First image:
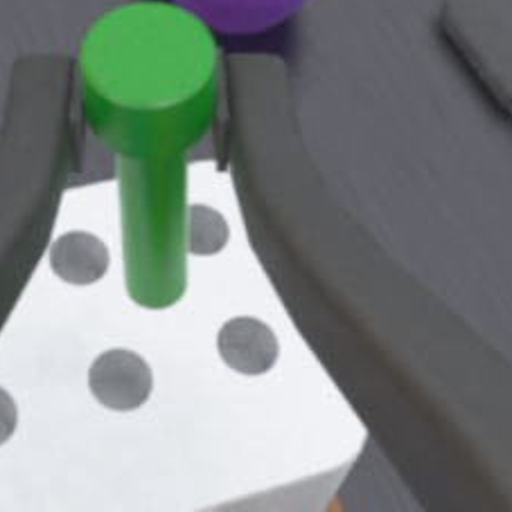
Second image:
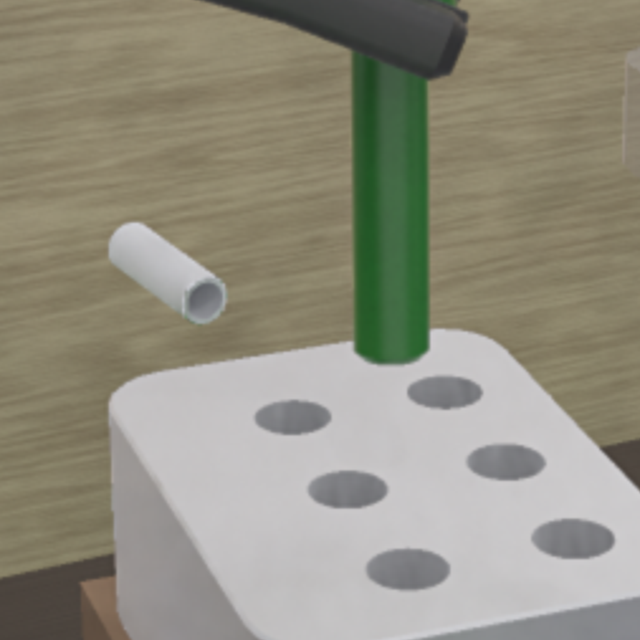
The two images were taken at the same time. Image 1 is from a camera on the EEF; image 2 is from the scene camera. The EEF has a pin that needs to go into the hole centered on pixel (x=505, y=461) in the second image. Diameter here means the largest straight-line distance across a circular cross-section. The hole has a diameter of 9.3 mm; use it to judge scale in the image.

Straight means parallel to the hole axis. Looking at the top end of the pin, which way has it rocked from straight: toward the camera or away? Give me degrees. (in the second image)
Away from the camera, 9.8°
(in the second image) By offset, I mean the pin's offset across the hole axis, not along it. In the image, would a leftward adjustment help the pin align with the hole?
No
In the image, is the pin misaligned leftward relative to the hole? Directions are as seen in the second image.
Yes
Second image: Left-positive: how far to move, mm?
-13 mm
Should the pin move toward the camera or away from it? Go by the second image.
away
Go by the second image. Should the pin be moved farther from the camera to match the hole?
Yes
